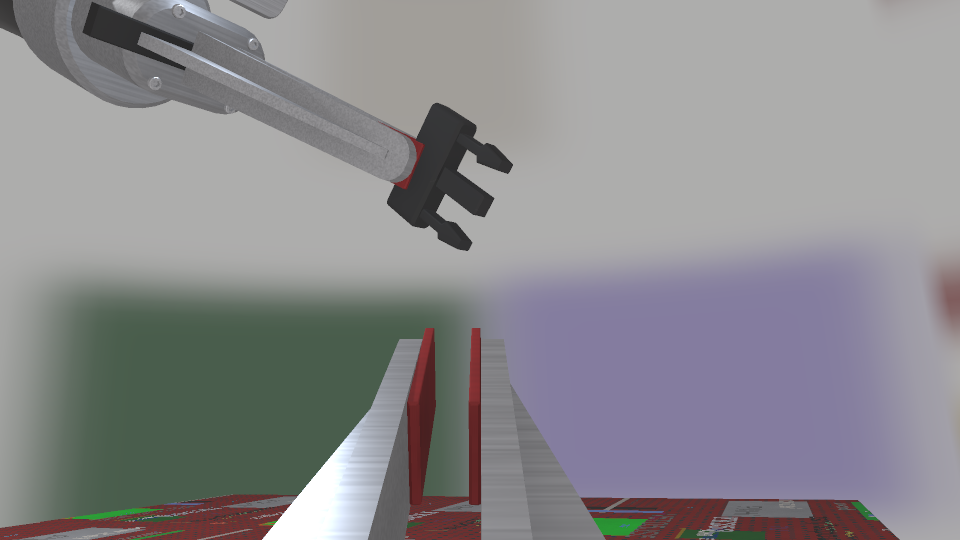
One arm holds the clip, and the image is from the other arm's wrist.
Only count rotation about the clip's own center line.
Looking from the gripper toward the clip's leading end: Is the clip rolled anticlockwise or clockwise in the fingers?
Clockwise

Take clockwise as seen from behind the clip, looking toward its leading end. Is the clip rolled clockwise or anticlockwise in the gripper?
Clockwise

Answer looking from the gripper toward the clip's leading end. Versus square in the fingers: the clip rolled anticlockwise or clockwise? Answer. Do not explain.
Clockwise

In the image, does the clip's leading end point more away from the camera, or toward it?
Toward
